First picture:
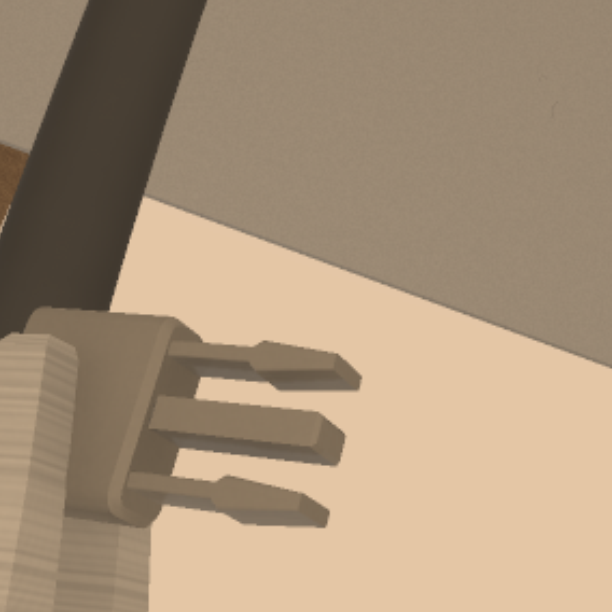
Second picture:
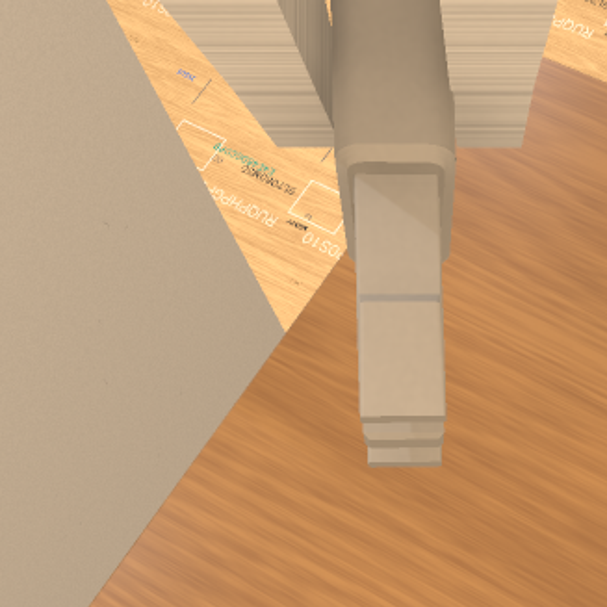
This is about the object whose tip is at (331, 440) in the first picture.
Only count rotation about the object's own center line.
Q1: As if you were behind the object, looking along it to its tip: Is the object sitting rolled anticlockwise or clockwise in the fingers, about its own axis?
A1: anticlockwise
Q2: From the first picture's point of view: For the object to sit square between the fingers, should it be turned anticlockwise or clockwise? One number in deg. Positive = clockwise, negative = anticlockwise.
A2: -4.5
